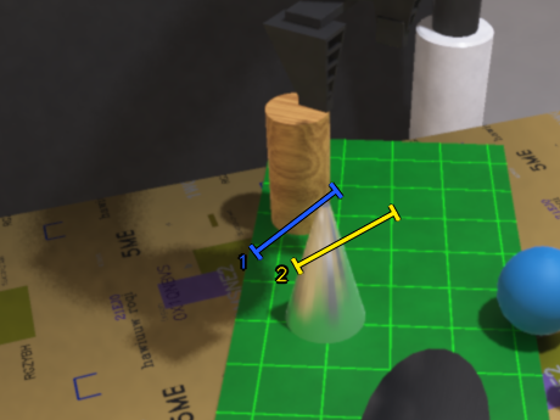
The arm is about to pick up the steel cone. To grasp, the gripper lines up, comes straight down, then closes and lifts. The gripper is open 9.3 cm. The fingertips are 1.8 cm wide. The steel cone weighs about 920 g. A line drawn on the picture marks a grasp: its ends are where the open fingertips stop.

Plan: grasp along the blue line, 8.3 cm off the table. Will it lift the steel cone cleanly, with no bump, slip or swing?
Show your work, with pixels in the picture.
Open fingertips: [255, 252] and [336, 190]
Way in: clear.
Between the pads: nothing. They close 0.4 cm to the side of it.
Answer: No
